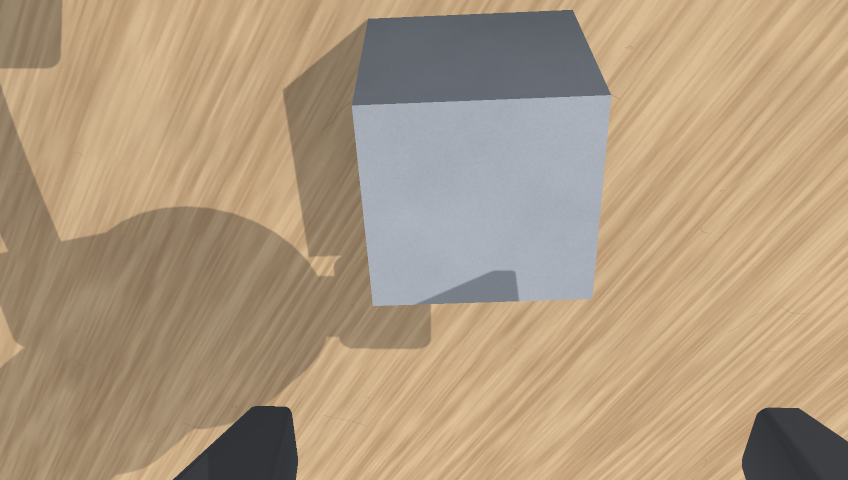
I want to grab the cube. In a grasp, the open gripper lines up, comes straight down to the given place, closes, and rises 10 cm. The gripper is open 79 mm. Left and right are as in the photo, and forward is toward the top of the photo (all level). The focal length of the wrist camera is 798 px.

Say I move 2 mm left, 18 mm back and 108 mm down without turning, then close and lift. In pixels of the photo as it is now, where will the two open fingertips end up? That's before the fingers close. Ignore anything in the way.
[342, 198] and [607, 199]

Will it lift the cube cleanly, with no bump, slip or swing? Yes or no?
Yes

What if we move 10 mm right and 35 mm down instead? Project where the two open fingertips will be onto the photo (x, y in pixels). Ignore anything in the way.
[365, 308] and [742, 309]

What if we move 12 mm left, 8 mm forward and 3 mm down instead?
[221, 389] and [681, 391]

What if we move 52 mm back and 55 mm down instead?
[341, 409] and [636, 410]

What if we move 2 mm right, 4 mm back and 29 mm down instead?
[323, 340] and [705, 341]

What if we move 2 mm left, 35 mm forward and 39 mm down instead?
[295, 149] and [711, 149]

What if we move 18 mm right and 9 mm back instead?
[396, 469] and [835, 471]

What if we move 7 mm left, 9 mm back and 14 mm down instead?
[274, 410] and [679, 411]
